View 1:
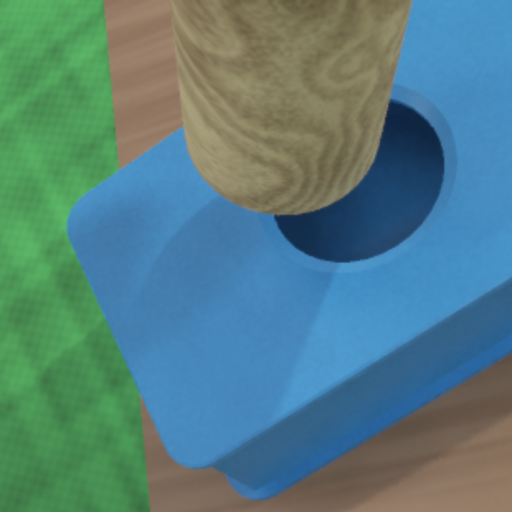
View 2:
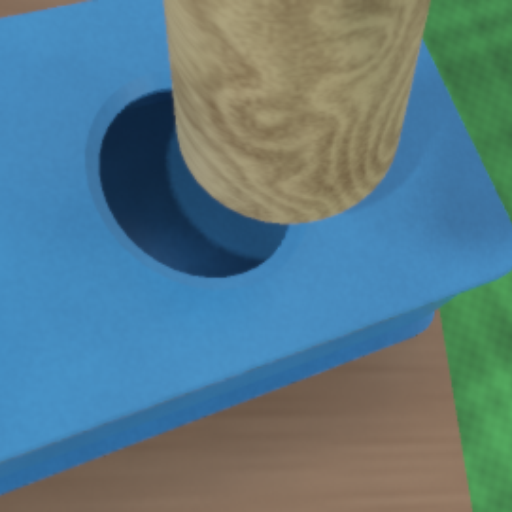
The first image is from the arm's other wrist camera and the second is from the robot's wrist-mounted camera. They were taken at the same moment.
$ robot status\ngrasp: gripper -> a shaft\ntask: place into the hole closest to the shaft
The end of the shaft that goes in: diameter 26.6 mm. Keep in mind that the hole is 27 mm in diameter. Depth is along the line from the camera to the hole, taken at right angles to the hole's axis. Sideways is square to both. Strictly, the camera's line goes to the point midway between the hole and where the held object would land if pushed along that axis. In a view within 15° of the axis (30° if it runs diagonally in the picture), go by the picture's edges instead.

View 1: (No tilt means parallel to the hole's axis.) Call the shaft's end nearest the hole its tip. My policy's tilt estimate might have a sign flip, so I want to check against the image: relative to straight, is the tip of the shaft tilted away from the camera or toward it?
The tip is tilted away from the camera.
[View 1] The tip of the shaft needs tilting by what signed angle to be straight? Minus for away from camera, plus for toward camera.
+11°
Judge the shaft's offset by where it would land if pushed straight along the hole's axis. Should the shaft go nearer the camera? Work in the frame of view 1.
Yes
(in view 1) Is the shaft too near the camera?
No
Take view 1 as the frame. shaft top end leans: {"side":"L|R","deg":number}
{"side":"R","deg":19}
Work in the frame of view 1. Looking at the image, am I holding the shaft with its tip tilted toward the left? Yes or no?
Yes
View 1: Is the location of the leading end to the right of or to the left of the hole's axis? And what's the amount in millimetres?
4.5 mm left
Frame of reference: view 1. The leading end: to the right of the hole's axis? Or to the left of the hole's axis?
Left
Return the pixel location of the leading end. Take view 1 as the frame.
(282, 125)
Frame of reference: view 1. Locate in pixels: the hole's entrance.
(352, 175)
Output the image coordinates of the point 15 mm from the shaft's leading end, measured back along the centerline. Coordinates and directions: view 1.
(286, 61)
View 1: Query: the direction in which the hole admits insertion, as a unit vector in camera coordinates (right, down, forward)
[0.36, 0.27, 0.89]
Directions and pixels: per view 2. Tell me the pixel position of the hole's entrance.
(201, 177)
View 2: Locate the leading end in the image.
(288, 122)
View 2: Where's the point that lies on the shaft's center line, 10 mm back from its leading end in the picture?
(291, 73)
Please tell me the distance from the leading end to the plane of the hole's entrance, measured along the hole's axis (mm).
16.5
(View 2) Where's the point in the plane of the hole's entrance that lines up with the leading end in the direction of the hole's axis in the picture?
(237, 185)
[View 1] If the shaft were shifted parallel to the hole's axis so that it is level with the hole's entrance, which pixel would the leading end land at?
(320, 181)
